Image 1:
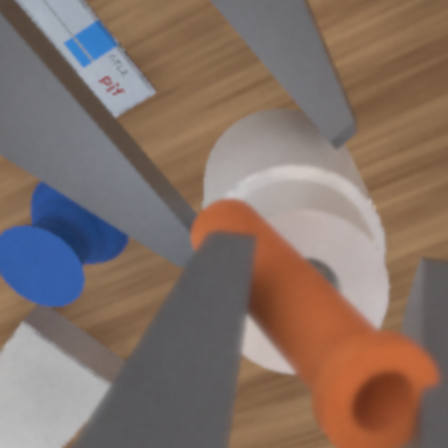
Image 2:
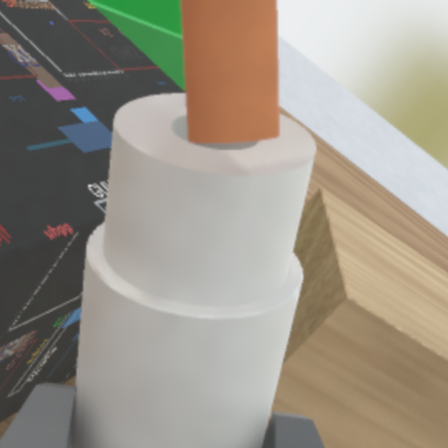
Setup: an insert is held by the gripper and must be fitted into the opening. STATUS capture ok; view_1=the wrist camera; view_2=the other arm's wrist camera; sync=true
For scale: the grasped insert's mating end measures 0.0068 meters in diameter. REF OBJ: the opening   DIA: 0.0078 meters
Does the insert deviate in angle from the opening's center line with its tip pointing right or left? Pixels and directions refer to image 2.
Right

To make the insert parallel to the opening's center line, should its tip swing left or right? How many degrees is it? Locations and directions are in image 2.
Left, 12°

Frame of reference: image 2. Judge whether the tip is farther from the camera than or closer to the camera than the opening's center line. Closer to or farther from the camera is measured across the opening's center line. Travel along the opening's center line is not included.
Closer

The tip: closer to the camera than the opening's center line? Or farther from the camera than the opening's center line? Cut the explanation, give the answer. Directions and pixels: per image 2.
Closer

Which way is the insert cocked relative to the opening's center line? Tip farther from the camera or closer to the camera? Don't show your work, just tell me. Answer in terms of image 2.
Closer

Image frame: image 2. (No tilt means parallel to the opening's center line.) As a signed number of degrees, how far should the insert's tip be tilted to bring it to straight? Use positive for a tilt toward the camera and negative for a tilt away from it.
-16°
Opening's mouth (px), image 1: (302, 293)
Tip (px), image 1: (225, 231)
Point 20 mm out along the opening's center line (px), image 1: (319, 376)
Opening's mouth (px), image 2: (215, 131)
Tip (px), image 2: (233, 138)
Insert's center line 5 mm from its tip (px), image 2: (231, 66)
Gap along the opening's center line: 3.9 mm
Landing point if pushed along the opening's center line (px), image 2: (225, 186)
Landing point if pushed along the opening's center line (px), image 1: (225, 220)

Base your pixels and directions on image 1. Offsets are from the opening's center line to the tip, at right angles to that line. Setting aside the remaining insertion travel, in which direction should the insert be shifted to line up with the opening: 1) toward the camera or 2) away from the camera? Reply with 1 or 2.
2

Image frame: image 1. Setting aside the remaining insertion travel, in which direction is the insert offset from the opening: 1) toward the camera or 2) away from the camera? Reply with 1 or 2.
1

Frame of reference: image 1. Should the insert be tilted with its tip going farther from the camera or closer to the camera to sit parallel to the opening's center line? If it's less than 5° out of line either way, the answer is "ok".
Farther
